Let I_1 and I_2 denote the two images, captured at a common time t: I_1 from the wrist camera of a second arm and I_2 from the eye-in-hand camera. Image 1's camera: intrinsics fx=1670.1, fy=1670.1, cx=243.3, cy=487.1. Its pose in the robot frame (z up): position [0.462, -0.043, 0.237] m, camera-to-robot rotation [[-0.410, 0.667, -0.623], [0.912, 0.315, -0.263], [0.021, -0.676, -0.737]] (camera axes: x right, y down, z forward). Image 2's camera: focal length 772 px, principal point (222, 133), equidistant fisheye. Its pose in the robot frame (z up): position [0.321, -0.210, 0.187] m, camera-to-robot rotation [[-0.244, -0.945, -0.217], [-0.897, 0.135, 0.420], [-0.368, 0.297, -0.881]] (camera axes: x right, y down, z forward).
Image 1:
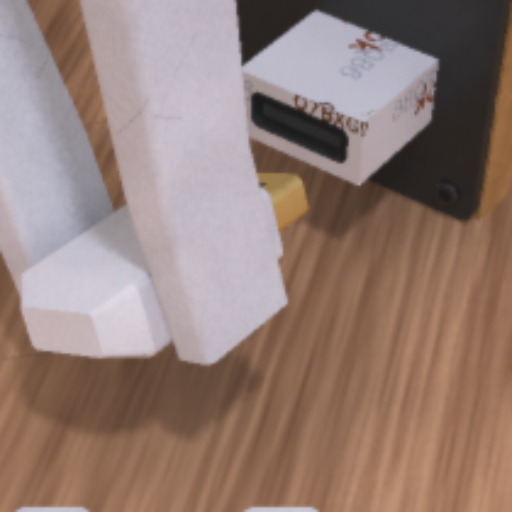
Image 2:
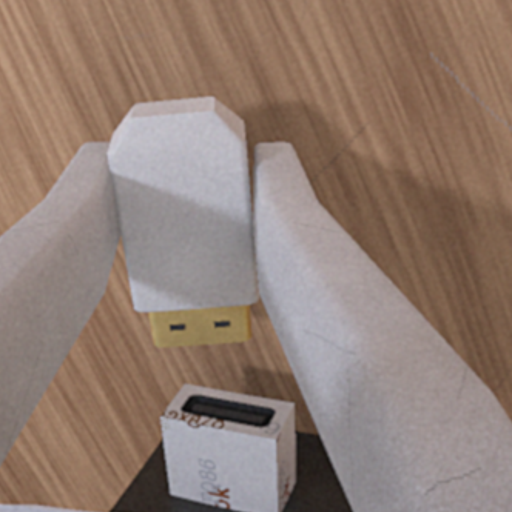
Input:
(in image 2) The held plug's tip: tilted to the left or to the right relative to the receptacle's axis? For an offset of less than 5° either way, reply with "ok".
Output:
ok
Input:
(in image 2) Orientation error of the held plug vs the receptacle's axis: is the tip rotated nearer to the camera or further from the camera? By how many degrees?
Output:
5° further
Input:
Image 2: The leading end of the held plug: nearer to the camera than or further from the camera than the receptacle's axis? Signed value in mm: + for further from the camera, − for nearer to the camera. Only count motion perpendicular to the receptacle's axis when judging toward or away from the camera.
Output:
2.3
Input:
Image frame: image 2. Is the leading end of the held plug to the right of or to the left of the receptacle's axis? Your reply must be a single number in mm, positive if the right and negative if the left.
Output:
-4.2
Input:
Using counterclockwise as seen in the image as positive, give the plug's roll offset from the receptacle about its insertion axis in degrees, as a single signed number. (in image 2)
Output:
22
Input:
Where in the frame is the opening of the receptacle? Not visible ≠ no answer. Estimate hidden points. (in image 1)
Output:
(298, 127)
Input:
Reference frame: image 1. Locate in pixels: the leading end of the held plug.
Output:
(257, 191)
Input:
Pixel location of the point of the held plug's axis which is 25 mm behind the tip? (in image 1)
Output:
(169, 254)
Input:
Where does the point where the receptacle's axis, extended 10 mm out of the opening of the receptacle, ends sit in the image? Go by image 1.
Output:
(266, 154)
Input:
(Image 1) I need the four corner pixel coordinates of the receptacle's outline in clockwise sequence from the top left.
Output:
(251, 88), (349, 131), (346, 166), (250, 124)
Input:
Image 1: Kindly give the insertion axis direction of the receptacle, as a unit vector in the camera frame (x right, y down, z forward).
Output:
[0.58, -0.59, 0.56]
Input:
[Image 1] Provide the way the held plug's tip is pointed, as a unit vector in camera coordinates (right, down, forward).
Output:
[0.58, -0.52, 0.62]
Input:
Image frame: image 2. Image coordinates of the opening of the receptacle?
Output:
(227, 410)
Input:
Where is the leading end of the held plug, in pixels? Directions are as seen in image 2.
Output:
(202, 334)
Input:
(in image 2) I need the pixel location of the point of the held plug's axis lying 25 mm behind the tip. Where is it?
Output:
(189, 235)
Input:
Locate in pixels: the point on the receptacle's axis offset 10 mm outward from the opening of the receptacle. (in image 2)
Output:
(225, 375)
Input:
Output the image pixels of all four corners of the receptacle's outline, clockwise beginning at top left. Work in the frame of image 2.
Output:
(191, 392), (278, 408), (267, 429), (177, 411)
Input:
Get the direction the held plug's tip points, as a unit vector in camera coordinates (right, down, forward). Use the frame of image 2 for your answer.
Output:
[0.09, 0.92, 0.38]
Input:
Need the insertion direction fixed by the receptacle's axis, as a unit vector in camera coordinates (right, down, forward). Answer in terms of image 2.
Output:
[0.06, 0.95, 0.30]
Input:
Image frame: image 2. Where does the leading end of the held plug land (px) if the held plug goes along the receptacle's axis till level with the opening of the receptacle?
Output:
(208, 405)
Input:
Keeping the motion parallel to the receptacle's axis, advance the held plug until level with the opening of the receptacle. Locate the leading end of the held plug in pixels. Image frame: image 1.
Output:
(320, 138)
